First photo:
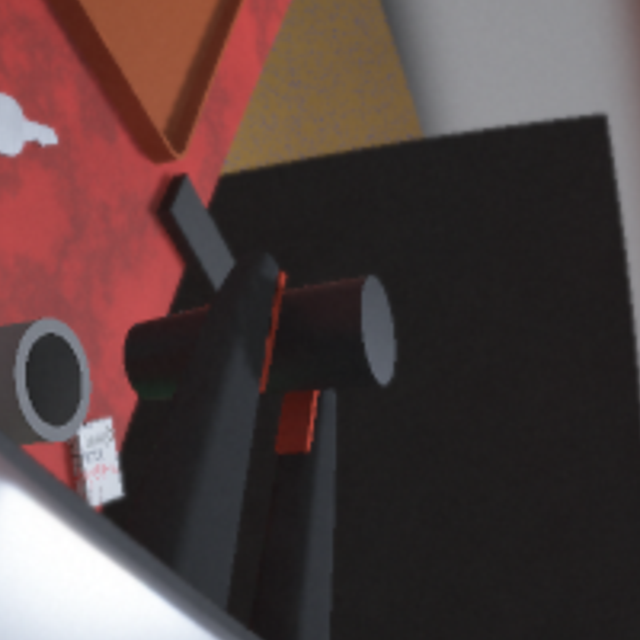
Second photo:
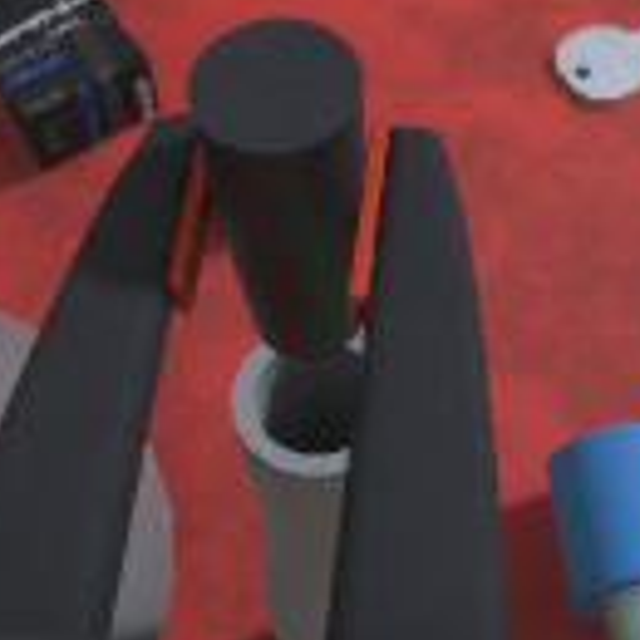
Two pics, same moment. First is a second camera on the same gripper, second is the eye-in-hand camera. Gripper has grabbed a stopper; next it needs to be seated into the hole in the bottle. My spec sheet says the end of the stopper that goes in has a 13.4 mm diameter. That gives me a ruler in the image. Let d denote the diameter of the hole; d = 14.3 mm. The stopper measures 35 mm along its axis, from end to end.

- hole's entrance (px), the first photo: [54, 379]
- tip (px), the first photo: [144, 361]
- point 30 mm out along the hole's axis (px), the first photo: [228, 359]
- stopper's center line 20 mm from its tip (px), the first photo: [270, 344]
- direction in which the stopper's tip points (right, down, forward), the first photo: [-0.94, 0.09, 0.32]
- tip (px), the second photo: [309, 311]
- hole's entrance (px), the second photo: [317, 396]
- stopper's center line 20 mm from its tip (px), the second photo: [291, 195]
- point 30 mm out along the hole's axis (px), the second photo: [296, 249]
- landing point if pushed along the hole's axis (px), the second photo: [319, 384]
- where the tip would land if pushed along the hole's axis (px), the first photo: [57, 371]
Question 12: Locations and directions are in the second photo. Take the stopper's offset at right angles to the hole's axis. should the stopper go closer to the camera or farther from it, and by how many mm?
closer to the camera, 1.5 mm
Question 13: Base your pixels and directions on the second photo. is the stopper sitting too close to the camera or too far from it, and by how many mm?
too far from the camera, 1.5 mm
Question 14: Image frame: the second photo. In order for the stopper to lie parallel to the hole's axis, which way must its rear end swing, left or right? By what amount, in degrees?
0.5° right
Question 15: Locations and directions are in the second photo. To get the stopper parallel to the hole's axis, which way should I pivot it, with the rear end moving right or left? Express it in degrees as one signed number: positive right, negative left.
0.5
